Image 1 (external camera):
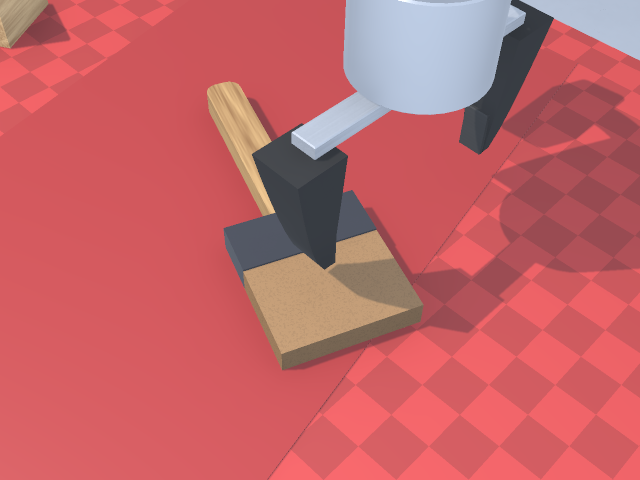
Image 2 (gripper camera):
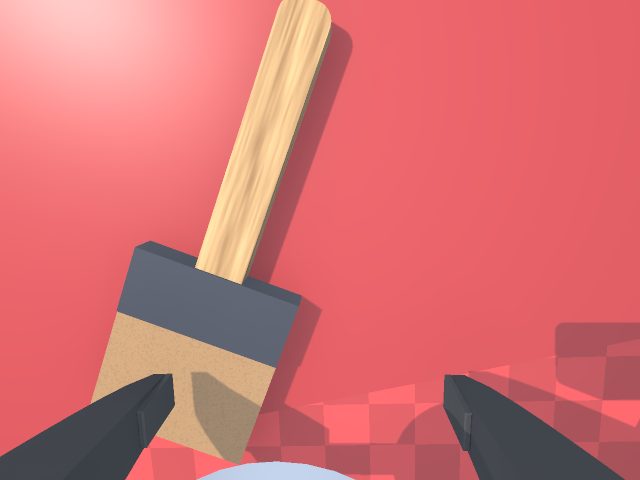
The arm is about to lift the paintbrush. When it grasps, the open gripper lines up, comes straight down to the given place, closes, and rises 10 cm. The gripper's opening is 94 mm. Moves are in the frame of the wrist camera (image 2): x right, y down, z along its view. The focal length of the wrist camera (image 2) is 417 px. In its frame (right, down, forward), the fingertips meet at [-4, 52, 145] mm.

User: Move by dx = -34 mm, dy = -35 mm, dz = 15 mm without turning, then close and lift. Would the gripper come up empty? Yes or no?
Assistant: No

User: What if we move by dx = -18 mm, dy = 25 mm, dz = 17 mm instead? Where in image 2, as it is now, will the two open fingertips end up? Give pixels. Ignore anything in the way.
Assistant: [144, 436] and [384, 438]

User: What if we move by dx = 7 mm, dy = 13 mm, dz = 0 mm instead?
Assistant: [194, 426] and [464, 428]
